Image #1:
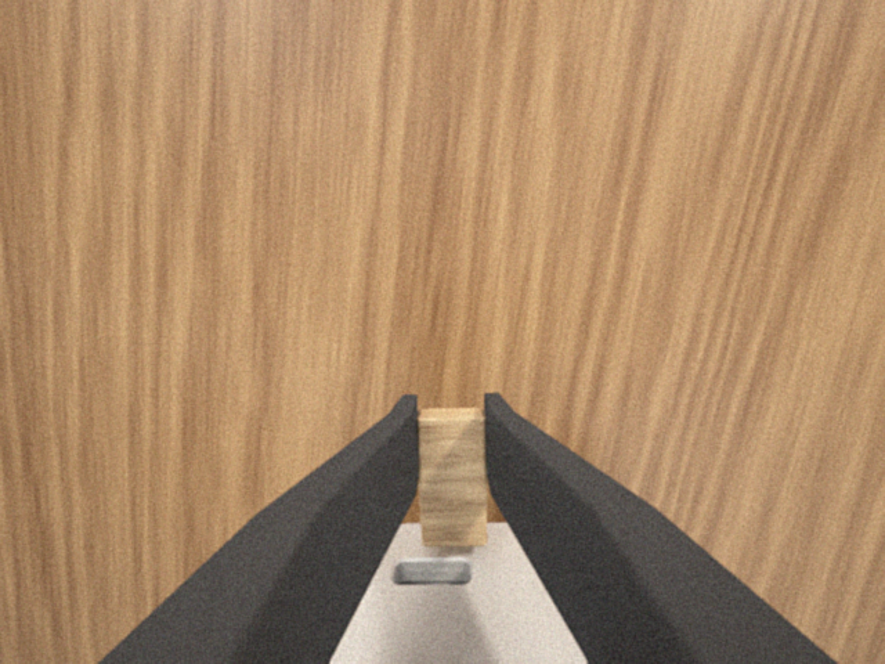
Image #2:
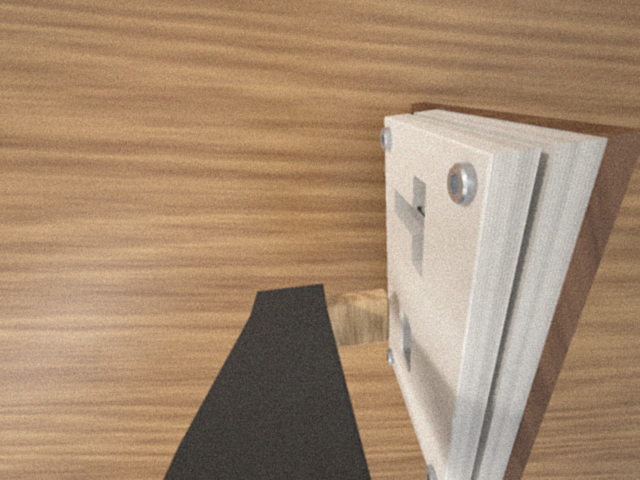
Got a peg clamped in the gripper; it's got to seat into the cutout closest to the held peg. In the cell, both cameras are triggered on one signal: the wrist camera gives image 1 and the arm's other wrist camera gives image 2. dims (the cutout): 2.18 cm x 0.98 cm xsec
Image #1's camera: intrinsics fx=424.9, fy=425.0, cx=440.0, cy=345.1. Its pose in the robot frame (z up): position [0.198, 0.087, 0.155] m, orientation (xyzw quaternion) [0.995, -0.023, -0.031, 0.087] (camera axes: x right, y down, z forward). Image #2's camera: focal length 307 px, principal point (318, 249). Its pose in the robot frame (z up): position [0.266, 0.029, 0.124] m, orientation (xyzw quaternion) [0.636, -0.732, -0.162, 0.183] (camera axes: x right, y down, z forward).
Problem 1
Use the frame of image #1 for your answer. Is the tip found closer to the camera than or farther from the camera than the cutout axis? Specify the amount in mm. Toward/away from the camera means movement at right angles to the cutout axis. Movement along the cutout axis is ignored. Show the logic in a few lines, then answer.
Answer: Image #1: tip at (454, 541), cutout at (431, 570)
Image #2: tip at (387, 314), cutout at (405, 340)
Let g be the gap along the axis, d the offset away from image #1's camera, and s the offset to the right in image #1
s ≈ 7.0 mm
In image #1 it looks 7.2 mm out along the axis: 0.79 g + 0.61 d - 0.02 s = 7.2
In image #2 it looks -9.5 mm across the axis (down is positive): -0.66 d - 0.75 s = -9.5
Solving: g = 4.3 mm, d = 6.4 mm
So: 6.4 mm farther
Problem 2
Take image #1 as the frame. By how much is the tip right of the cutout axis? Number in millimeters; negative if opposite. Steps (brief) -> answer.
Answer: Tip at (454, 541), cutout at (431, 570)
Gap along the axis ≈ 4.3 mm
Pushed straight in, it lands at (454, 554)
Its miss has a component of 23.9 px right
Scale that way ≈ 3.43 px/mm
Offset = 23.9 / 3.43 = 7.0 mm
So: 7.0
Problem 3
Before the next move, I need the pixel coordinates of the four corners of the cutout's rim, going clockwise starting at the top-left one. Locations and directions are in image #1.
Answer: (396, 559), (470, 558), (470, 583), (390, 583)
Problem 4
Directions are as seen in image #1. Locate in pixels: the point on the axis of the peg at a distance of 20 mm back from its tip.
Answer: (452, 479)
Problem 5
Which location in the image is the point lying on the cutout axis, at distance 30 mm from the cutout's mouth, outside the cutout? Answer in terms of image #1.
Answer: (425, 472)
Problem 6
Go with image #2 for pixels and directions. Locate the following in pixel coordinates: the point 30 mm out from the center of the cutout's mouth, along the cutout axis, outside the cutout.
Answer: (319, 352)
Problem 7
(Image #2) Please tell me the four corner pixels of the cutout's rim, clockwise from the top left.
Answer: (401, 306), (410, 326), (409, 373), (401, 352)
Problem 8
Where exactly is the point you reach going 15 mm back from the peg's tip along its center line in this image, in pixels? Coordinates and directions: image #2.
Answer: (345, 320)
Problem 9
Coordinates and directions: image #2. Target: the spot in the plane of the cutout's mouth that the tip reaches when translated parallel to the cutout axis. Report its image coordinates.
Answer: (399, 313)
